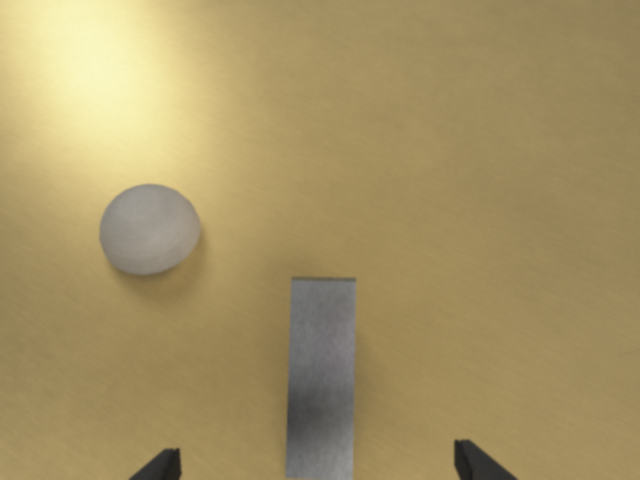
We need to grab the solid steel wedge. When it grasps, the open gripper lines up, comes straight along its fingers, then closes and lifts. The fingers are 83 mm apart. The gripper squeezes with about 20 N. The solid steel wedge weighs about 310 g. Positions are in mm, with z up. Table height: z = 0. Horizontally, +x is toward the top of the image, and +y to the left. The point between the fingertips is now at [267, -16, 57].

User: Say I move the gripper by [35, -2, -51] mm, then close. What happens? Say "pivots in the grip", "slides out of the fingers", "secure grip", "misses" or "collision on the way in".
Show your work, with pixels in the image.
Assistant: Open fingertips: [226, 404] and [425, 398]
Their height above the table: 5 mm
Way in: clear.
The fingers overlap it by 14 mm from their tips.
Width at the pads: 25 mm
Once gripped, the pads press on it head-on.
Weight: about 310 g
Center of mass: [322, 360]
The pads can hold that.
Answer: secure grip
